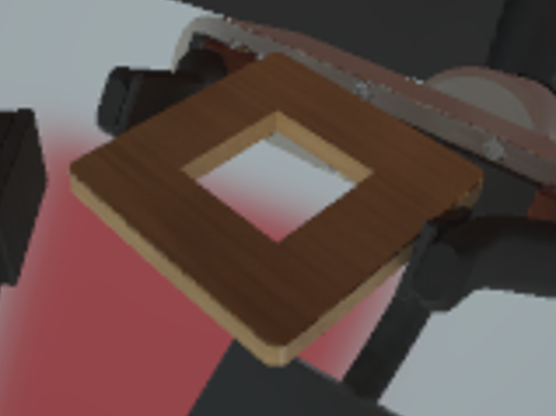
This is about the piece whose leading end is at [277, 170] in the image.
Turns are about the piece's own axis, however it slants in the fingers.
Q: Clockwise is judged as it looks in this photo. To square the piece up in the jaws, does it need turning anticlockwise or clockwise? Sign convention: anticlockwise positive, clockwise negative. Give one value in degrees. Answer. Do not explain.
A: 9

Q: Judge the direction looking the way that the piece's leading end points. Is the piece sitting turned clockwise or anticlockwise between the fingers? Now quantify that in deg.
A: 9° anticlockwise

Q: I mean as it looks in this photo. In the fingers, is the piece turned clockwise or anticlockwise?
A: Clockwise
